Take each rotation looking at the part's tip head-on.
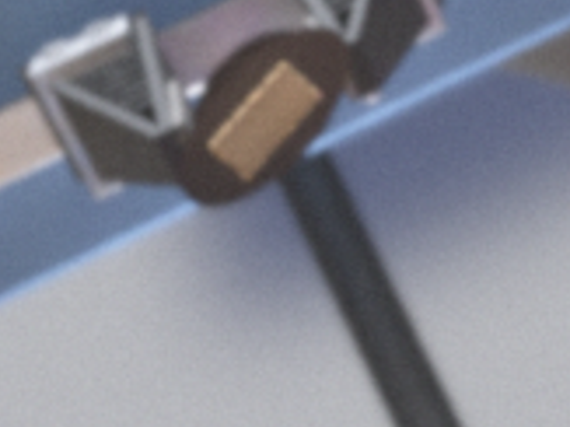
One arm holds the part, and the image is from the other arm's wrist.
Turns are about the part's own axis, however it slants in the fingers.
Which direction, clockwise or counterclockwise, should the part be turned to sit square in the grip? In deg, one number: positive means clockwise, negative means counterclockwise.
22
